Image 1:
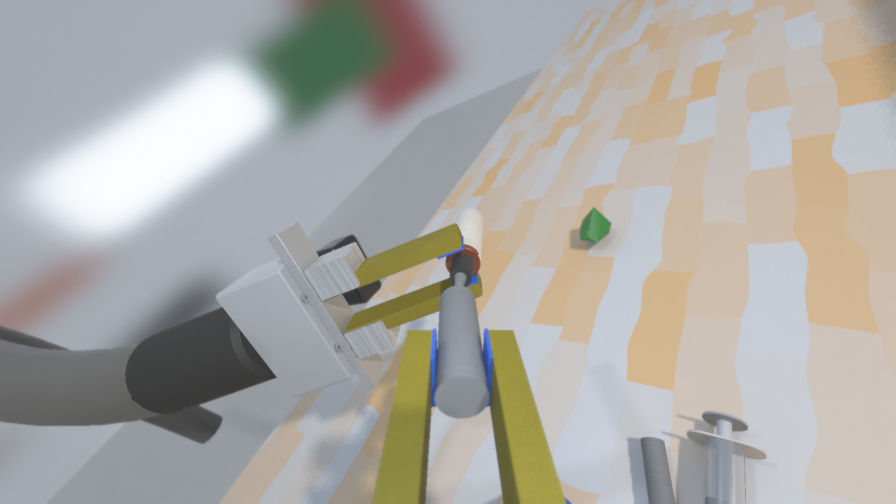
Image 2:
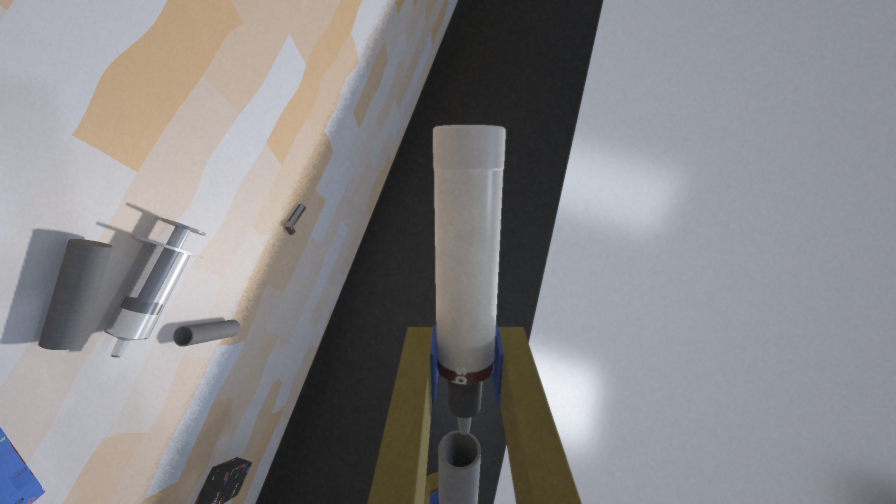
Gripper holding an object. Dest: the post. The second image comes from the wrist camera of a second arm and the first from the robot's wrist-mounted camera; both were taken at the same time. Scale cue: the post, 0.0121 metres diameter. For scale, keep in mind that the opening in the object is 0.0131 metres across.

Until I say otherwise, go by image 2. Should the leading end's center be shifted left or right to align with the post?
right
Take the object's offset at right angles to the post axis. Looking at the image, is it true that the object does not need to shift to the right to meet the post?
No
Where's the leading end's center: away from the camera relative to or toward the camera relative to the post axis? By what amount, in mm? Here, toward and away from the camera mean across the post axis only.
0 mm
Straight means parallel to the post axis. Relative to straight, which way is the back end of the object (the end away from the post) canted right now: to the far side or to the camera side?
Far side
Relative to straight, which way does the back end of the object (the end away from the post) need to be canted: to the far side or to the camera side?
Camera side
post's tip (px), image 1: (458, 288)
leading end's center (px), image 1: (457, 301)
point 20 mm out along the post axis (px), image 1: (454, 313)
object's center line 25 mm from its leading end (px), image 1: (459, 335)
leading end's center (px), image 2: (459, 448)
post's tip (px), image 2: (464, 430)
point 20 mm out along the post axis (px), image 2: (463, 473)
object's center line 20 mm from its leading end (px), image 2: (458, 484)
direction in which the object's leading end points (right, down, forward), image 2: [0.01, -0.91, -0.40]
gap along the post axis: 8 mm
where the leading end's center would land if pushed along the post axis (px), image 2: (459, 431)
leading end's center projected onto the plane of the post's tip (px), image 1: (459, 291)
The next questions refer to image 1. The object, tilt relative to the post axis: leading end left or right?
left
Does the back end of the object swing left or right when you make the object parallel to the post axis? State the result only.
left
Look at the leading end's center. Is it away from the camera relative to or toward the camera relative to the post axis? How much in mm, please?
away, 1 mm
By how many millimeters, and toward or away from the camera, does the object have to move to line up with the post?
1 mm toward the camera.
